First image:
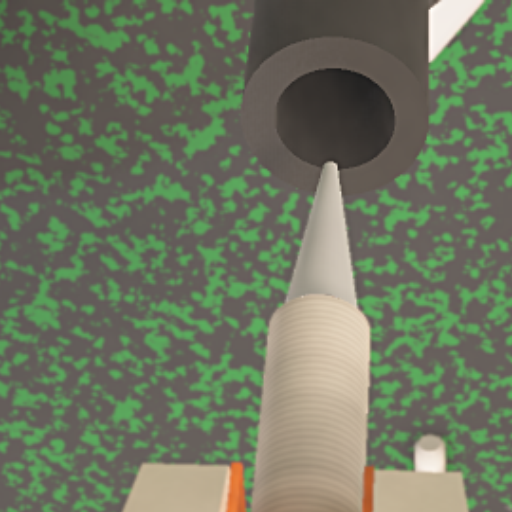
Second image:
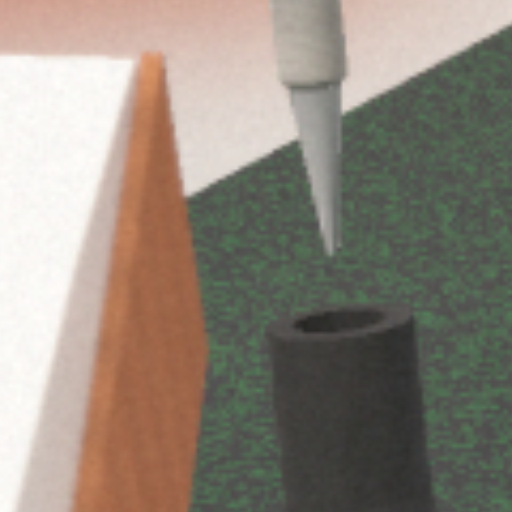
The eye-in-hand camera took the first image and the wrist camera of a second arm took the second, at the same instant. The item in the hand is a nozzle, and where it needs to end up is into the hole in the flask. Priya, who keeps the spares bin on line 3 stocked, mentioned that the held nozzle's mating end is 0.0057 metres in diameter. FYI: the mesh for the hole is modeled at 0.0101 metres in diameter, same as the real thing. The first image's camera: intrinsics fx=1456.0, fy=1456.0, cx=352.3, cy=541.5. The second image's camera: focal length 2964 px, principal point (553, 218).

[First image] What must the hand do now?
It's lined up and straight, so push it straight in.
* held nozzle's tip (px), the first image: (330, 167)
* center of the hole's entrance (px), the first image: (334, 120)
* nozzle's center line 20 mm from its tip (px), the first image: (318, 347)
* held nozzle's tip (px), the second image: (332, 252)
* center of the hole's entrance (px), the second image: (339, 320)
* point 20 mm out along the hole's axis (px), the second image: (319, 134)
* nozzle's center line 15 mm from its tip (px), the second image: (317, 111)
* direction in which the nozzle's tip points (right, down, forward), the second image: [0.09, 0.98, 0.20]
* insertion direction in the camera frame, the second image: [0.09, 0.98, 0.20]
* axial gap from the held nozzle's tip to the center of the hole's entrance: 8 mm
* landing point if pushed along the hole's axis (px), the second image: (340, 323)
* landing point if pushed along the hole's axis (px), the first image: (334, 108)
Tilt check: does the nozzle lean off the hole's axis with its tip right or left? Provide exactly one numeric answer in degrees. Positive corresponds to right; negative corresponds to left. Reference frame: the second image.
0
